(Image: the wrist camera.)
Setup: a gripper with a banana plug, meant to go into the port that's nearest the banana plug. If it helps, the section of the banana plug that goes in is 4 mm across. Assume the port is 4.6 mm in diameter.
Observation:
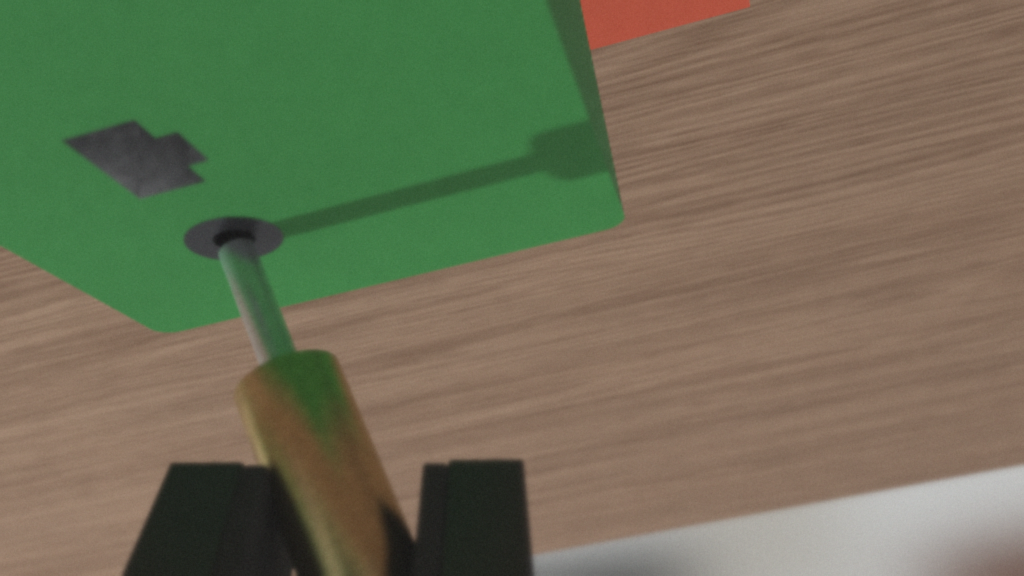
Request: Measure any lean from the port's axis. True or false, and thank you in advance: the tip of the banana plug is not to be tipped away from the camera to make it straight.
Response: True

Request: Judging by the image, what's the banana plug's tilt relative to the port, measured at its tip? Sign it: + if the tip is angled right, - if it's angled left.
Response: -15°

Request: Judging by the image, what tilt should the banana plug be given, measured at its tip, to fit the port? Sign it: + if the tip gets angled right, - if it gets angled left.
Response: 15°
